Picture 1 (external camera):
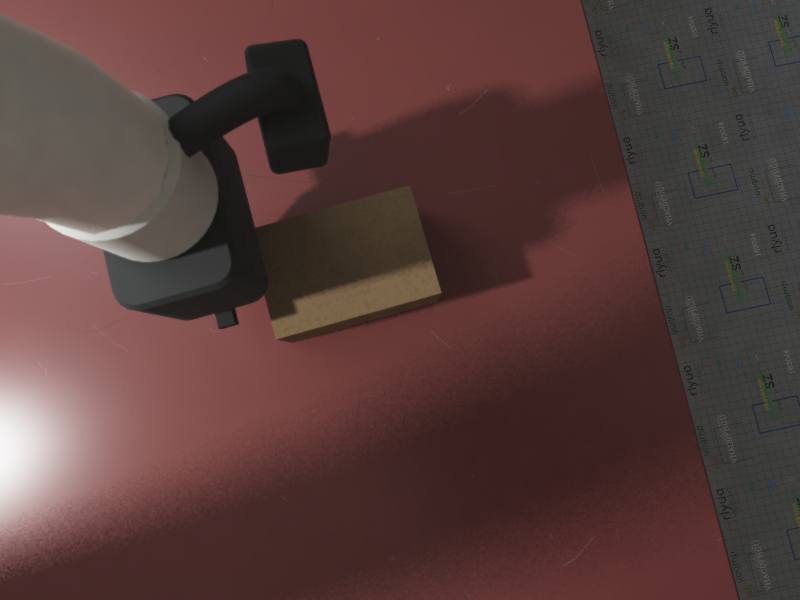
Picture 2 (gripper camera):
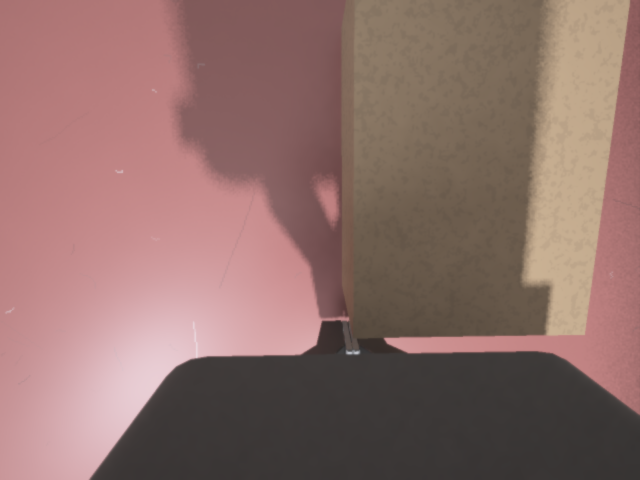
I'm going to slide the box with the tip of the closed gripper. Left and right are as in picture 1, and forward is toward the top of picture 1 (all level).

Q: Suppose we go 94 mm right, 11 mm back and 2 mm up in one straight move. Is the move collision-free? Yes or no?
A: No
